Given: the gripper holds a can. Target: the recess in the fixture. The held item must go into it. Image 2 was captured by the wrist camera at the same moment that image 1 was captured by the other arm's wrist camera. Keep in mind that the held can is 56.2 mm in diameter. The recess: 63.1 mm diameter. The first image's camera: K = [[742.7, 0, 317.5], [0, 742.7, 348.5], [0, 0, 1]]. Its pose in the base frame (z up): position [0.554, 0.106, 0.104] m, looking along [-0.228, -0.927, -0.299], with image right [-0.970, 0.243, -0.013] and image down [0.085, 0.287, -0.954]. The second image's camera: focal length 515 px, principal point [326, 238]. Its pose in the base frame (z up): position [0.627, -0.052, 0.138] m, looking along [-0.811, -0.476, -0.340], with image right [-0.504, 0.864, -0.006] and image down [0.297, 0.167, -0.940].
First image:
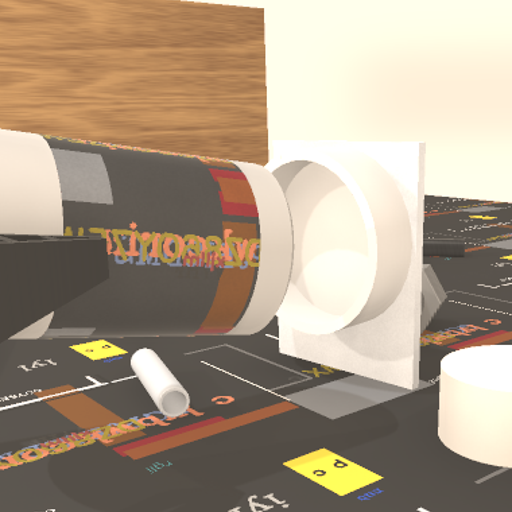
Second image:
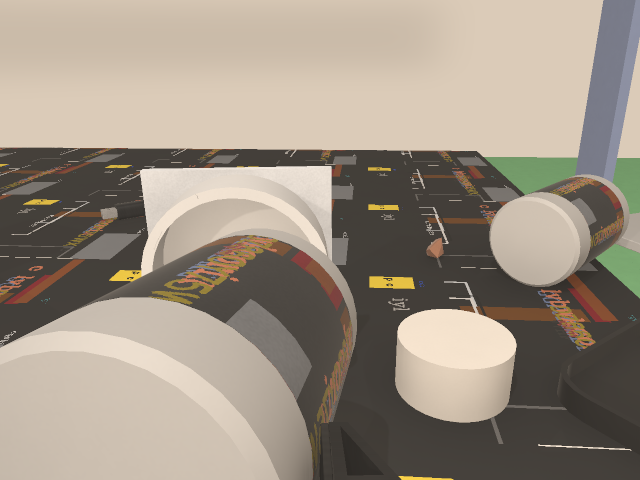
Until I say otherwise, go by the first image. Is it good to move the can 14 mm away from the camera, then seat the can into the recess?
No. Swing the can's rear end 12° down in the image and 10° towards the camera, pivoting on its leading end. Then make that move, and push it straight in.
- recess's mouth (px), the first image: [304, 244]
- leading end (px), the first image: [250, 250]
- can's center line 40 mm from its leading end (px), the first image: [136, 243]
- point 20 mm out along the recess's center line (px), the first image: [267, 251]
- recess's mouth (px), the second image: [236, 278]
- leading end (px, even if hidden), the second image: [266, 317]
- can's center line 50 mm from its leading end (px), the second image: [200, 396]
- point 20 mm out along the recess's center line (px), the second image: [230, 302]
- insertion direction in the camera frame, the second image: [-0.05, -0.34, 0.94]
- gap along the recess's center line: 40 mm
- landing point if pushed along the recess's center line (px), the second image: [272, 266]
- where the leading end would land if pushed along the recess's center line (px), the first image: [331, 235]
